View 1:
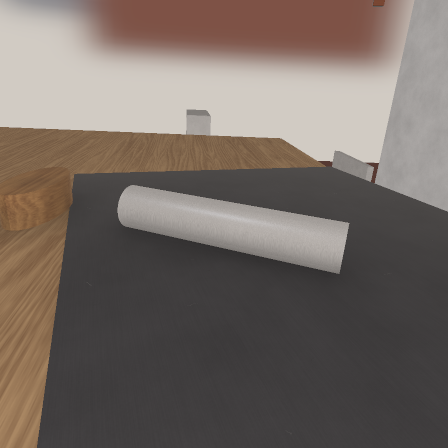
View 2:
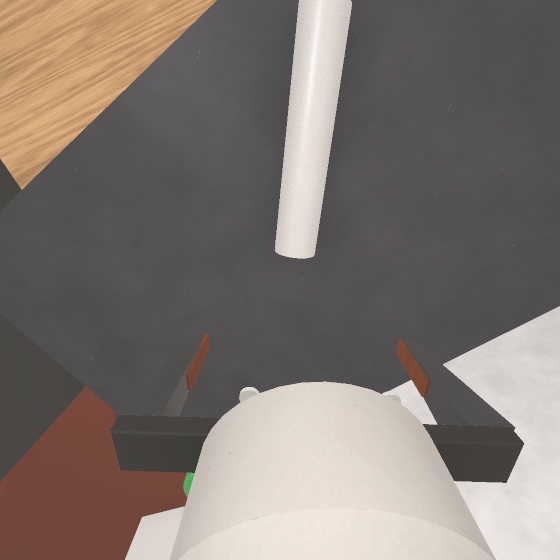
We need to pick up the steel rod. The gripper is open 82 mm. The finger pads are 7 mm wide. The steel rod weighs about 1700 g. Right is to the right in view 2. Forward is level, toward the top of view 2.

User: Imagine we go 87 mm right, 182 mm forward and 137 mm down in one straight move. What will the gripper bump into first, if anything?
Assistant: Nothing
